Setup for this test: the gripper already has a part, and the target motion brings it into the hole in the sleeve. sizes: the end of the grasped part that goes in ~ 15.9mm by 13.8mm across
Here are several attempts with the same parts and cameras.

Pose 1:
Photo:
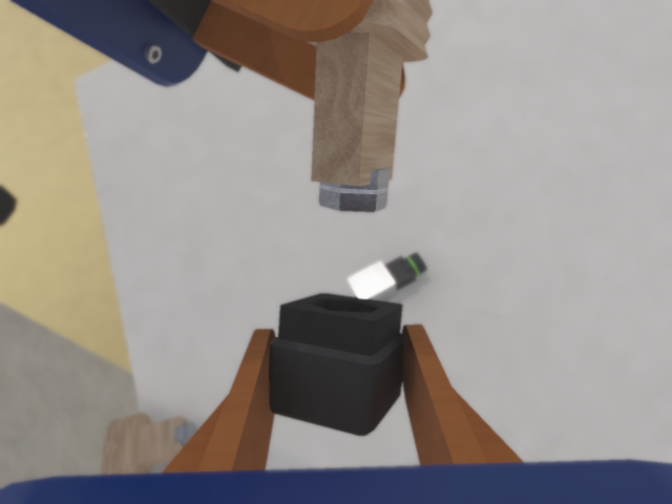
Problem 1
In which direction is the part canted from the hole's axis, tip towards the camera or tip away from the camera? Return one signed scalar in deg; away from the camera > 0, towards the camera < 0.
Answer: 10
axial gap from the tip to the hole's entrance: 22.7 mm

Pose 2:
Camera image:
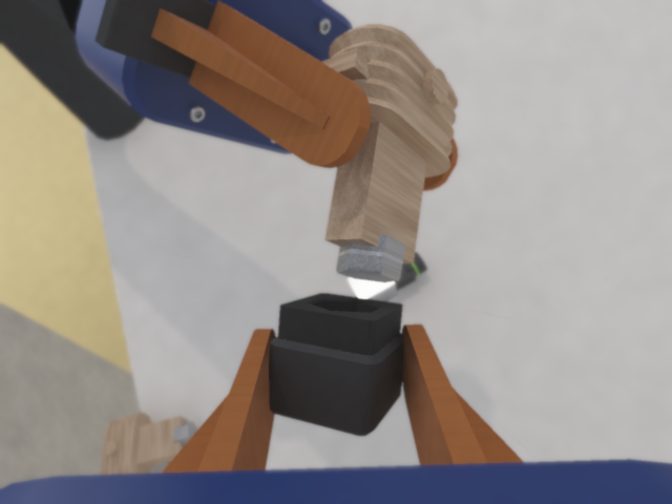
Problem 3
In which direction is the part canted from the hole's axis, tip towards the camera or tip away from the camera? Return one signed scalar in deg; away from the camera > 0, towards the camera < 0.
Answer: -16
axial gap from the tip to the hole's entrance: 6.4 mm

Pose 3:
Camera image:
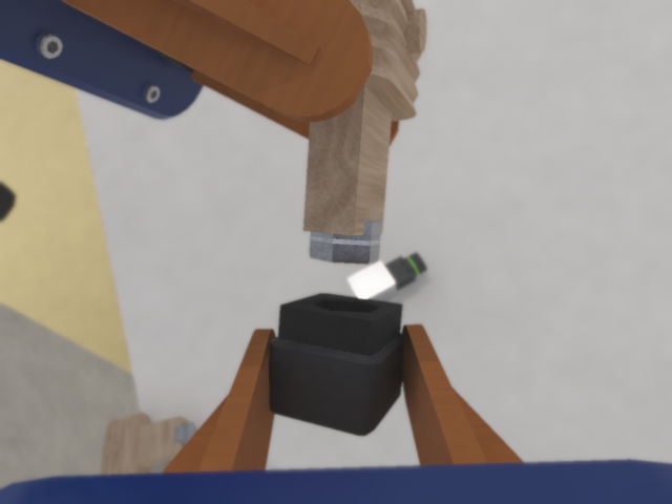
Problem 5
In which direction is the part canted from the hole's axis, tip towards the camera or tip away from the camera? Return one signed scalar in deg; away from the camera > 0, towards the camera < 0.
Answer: 1
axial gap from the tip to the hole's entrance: 10.8 mm

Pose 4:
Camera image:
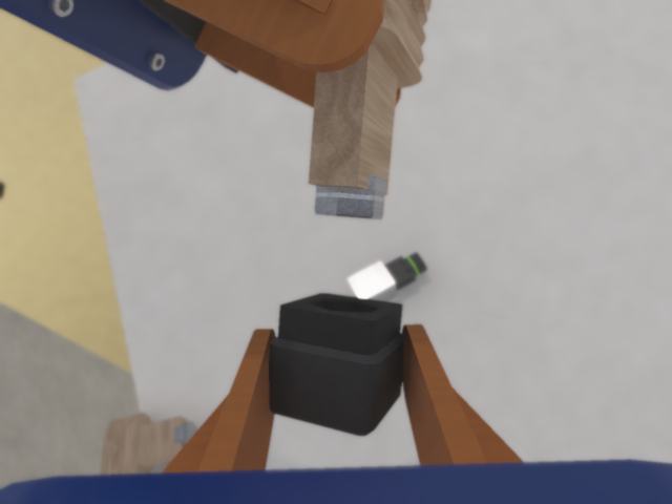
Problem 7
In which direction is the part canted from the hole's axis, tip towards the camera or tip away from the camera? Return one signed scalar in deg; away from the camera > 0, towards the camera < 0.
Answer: 0
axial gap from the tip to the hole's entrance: 20.4 mm

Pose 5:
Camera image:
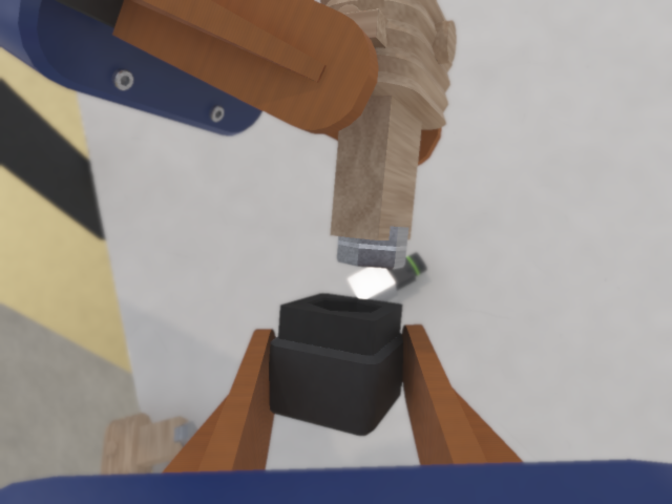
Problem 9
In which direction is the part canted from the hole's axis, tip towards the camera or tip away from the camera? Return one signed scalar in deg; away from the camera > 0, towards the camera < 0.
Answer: 0
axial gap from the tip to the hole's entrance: 10.0 mm

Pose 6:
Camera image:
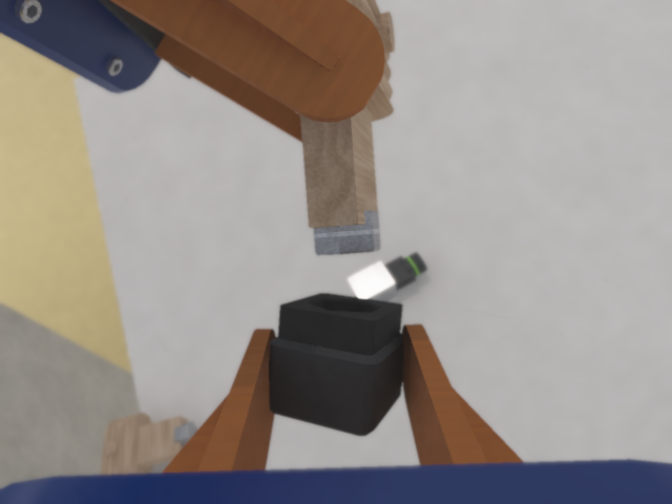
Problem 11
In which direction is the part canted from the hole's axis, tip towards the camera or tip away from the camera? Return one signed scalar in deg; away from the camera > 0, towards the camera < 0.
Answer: -2
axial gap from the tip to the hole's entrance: 12.1 mm
